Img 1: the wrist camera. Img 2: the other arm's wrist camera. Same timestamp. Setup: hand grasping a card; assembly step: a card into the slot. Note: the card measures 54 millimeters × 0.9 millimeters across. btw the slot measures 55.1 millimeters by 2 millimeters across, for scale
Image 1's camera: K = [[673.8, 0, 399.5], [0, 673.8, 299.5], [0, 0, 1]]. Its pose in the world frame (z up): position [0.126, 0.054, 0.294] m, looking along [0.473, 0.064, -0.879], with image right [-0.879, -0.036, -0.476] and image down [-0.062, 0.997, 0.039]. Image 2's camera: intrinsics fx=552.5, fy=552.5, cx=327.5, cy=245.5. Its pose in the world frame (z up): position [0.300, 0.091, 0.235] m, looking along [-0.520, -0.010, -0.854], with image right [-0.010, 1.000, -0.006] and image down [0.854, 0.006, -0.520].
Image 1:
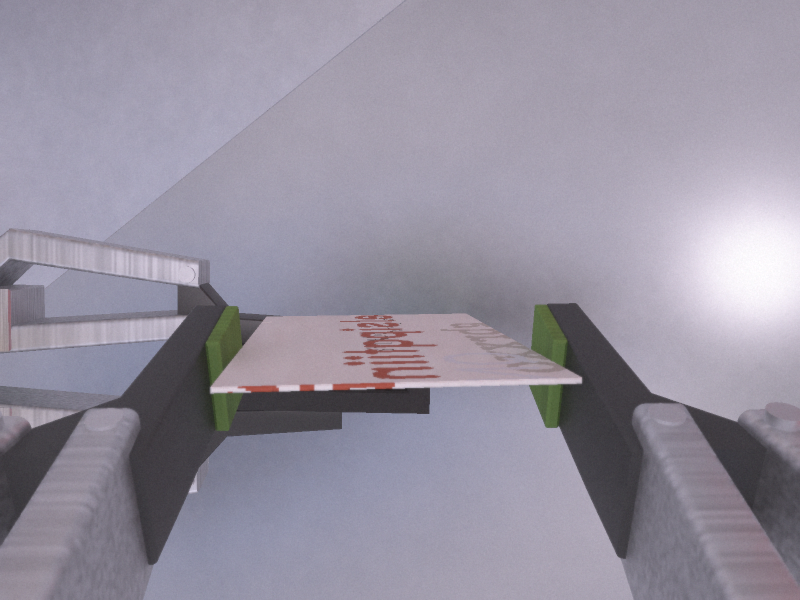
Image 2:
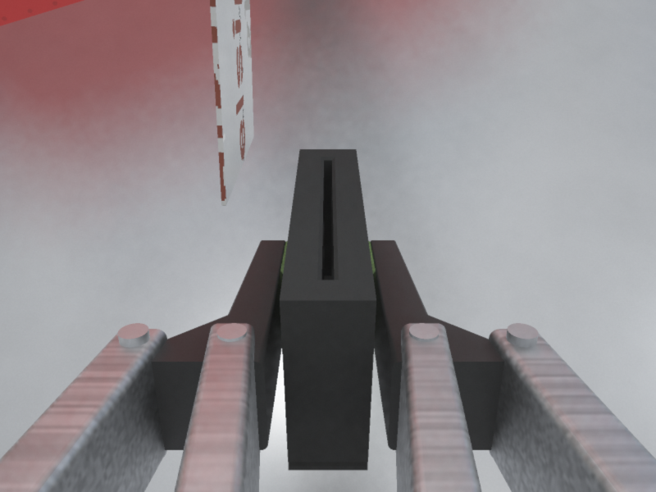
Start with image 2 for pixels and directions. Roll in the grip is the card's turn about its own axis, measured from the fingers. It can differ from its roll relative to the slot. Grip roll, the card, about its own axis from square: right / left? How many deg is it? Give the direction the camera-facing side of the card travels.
0°
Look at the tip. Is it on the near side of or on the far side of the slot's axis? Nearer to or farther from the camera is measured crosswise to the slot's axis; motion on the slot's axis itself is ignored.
Far side
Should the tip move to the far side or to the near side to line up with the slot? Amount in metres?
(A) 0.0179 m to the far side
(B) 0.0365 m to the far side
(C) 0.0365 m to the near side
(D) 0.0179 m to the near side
D
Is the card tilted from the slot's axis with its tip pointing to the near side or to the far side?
Near side
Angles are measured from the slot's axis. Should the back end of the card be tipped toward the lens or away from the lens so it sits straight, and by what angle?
Toward the lens, 5°
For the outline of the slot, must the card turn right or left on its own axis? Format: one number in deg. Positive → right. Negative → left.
-2
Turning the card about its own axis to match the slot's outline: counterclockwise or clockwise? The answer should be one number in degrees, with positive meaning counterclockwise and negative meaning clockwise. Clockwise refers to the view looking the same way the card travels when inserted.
-2
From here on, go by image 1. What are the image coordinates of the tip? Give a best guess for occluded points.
[367, 316]
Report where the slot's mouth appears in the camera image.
[307, 385]
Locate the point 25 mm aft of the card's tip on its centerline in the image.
[373, 328]
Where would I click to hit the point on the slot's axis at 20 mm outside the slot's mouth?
[298, 401]
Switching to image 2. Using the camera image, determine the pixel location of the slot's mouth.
[328, 204]
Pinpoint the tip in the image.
[240, 164]
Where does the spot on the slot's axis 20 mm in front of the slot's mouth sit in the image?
[328, 106]
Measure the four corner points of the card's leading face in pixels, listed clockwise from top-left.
[250, 138], [253, 138], [227, 203], [222, 203]
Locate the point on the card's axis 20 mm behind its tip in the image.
[237, 73]
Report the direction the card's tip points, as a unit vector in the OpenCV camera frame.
[-0.03, 0.91, 0.41]
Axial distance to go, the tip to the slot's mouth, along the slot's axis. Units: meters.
0.0024 m
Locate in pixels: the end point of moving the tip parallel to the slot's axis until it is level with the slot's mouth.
[241, 174]
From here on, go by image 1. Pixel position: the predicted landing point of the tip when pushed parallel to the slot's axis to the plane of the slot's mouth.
[368, 315]
